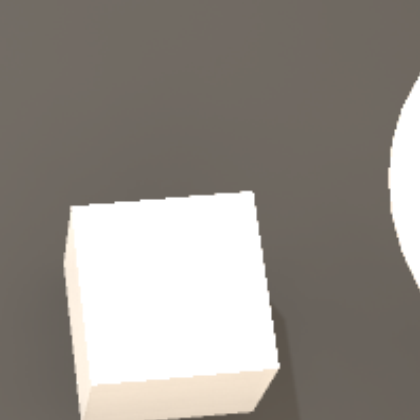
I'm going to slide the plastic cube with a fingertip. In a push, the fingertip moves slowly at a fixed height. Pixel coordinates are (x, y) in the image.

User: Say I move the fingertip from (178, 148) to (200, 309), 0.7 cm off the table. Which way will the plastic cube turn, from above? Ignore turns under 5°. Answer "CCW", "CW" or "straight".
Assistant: CW
